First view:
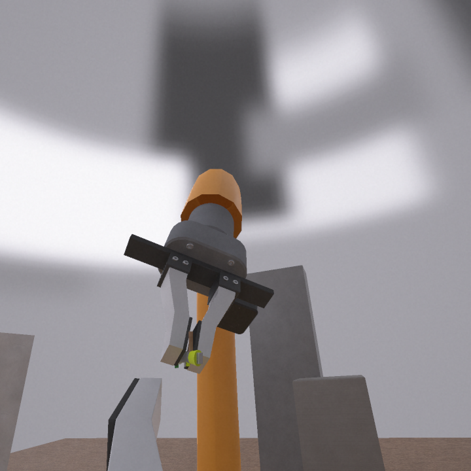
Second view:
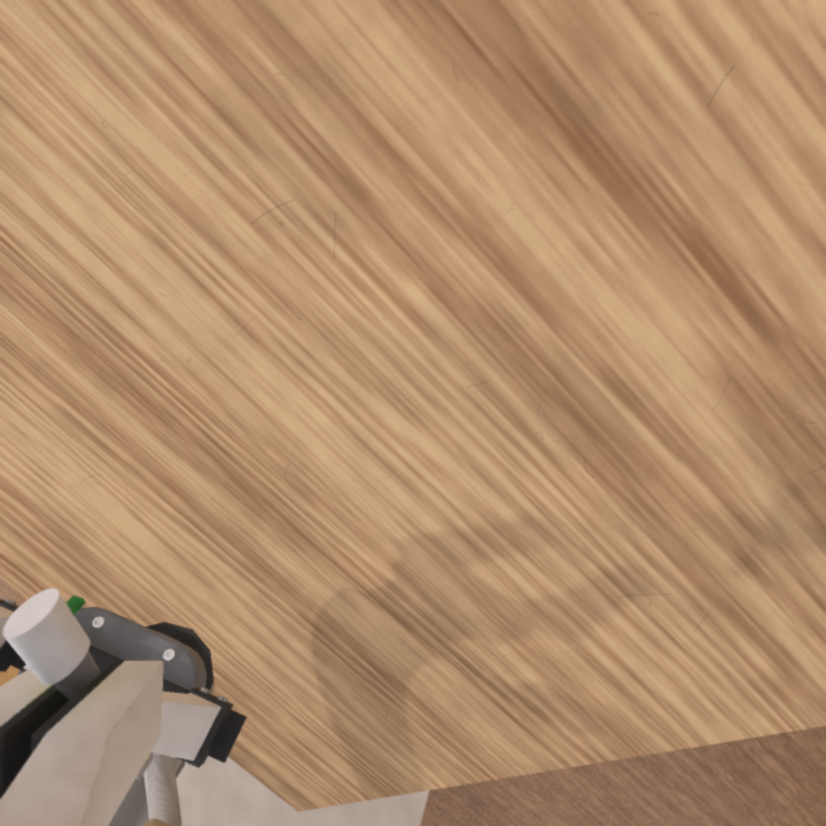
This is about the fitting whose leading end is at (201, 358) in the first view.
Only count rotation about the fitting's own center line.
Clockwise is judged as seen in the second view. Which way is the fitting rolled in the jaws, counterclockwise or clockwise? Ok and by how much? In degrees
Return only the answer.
19° clockwise
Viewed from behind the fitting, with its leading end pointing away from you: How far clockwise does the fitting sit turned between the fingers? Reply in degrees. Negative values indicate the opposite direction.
19
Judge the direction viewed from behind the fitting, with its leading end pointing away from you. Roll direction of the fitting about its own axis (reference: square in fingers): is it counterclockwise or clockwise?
clockwise
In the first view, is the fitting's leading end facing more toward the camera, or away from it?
toward
